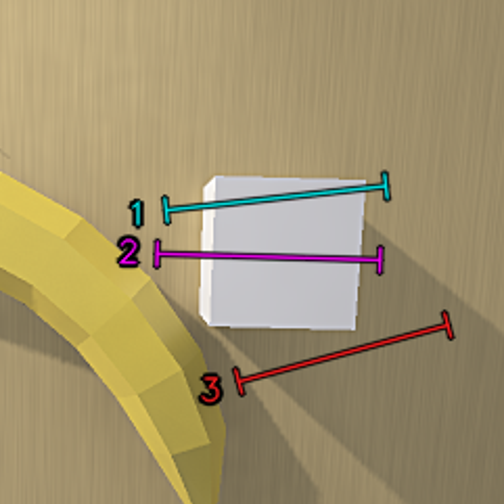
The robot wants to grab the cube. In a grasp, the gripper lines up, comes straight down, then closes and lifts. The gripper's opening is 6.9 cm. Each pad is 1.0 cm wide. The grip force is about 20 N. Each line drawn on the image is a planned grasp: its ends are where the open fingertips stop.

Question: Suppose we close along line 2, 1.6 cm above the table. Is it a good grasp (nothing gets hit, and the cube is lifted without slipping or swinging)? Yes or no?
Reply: Yes
